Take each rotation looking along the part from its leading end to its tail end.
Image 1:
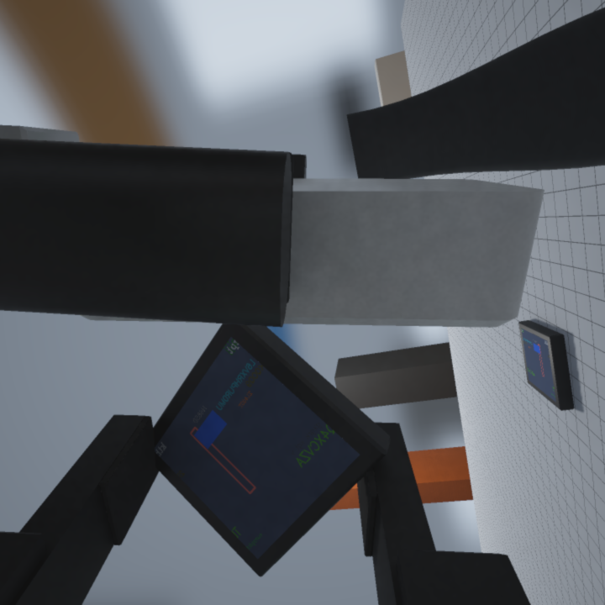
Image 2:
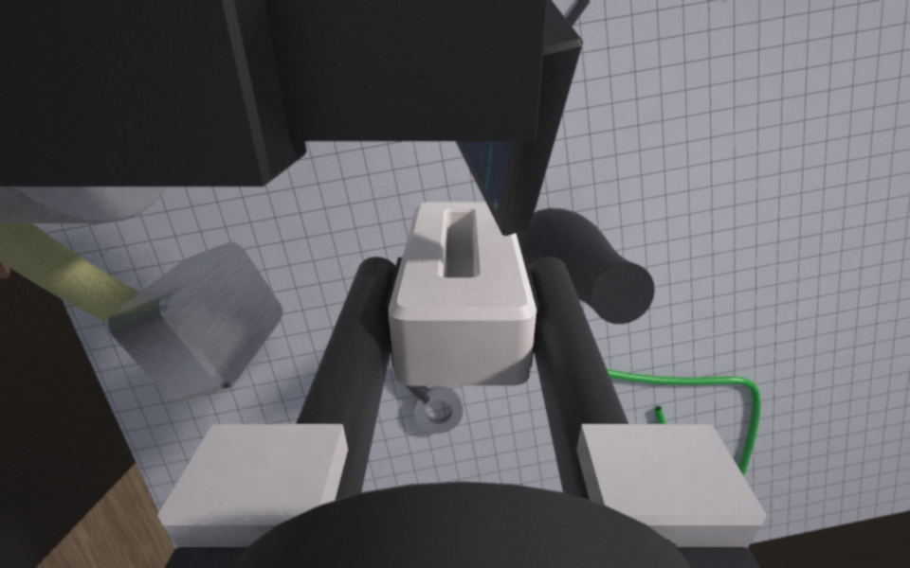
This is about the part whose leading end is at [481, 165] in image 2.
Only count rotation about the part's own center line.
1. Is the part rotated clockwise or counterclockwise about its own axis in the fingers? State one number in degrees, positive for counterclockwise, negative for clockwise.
-21.9

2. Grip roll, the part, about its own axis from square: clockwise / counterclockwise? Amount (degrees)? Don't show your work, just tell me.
21.9° clockwise
